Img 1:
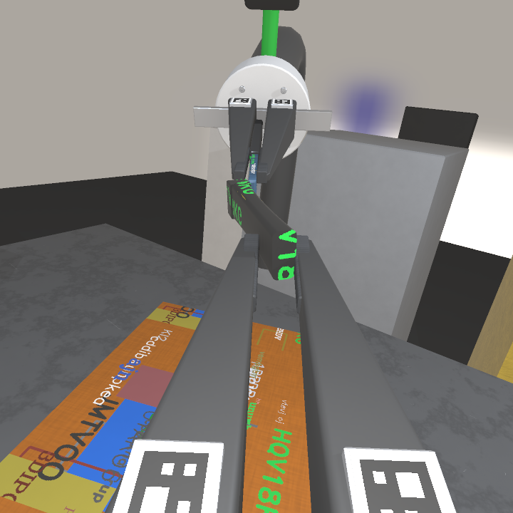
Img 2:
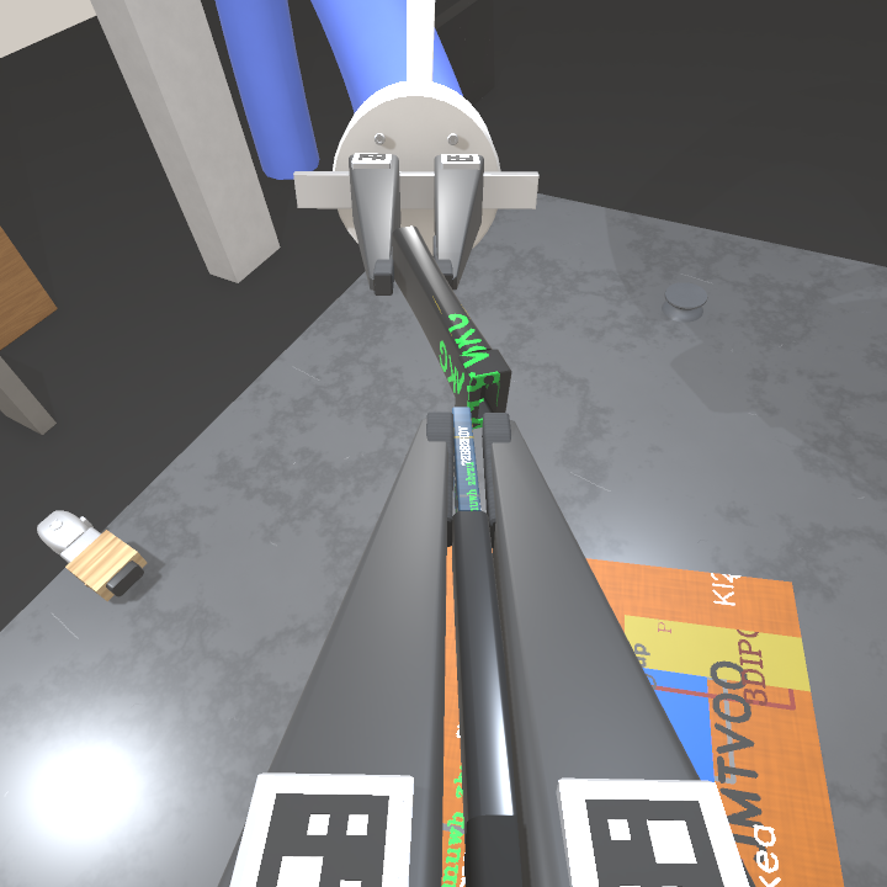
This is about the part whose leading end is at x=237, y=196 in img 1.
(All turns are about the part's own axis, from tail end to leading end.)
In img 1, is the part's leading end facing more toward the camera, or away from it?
Away
